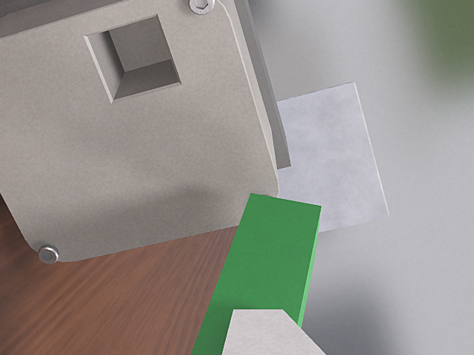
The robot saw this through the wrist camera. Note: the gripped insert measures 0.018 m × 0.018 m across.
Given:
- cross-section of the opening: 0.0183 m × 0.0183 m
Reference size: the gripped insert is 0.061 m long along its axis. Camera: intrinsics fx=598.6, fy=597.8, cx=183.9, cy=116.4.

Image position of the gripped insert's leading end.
[283, 226]
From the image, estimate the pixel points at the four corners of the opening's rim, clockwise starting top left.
[86, 37], [155, 16], [178, 83], [112, 101]
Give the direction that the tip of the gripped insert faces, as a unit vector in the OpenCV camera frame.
[0.31, -0.49, 0.81]
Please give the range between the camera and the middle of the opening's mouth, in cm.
15.3 cm
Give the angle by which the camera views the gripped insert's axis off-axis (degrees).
41.3
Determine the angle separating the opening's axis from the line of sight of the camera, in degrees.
22.4
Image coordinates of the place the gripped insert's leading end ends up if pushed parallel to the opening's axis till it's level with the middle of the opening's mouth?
[279, 199]
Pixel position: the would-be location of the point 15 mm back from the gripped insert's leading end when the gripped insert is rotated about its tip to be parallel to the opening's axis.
[288, 264]
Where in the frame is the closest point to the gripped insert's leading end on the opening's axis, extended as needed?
[126, 79]
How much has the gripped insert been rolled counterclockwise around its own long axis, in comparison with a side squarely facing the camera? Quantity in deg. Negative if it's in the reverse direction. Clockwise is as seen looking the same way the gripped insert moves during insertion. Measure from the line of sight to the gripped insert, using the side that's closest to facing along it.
7.8
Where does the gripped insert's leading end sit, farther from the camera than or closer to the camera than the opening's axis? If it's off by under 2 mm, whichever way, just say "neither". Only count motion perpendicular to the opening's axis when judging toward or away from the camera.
farther
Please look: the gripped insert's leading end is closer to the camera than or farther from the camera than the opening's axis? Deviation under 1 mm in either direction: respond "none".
farther
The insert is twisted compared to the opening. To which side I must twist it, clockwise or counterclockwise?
Counterclockwise
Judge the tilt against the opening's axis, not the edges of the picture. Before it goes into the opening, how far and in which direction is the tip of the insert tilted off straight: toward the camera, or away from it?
5.5° toward the camera
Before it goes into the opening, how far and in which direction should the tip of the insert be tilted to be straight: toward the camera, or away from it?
5.5° away from the camera
